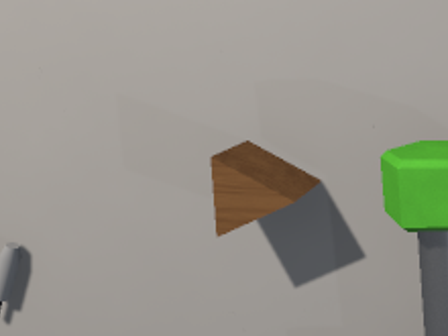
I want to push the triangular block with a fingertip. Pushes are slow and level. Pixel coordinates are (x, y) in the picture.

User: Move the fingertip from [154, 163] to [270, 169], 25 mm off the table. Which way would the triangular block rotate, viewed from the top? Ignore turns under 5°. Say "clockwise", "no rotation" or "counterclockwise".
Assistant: clockwise
